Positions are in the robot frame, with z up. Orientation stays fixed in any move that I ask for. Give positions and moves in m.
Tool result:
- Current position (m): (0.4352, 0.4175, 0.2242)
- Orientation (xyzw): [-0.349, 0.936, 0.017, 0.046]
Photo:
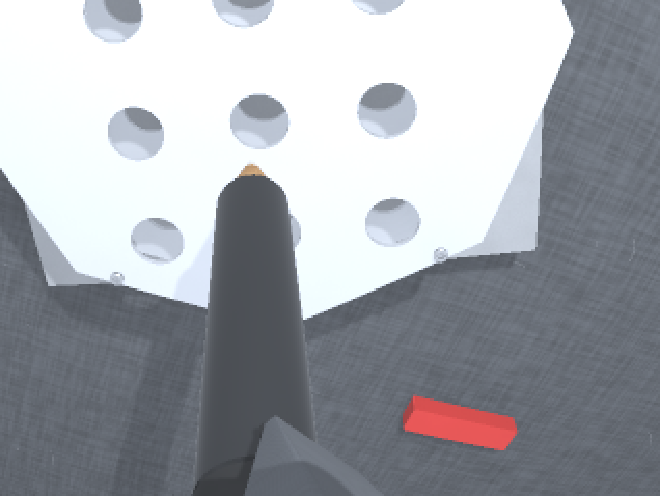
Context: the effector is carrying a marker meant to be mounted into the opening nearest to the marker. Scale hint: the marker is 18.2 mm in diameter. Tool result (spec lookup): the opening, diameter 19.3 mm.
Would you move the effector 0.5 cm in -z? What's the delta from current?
(0.0000, 0.0000, -0.0050)
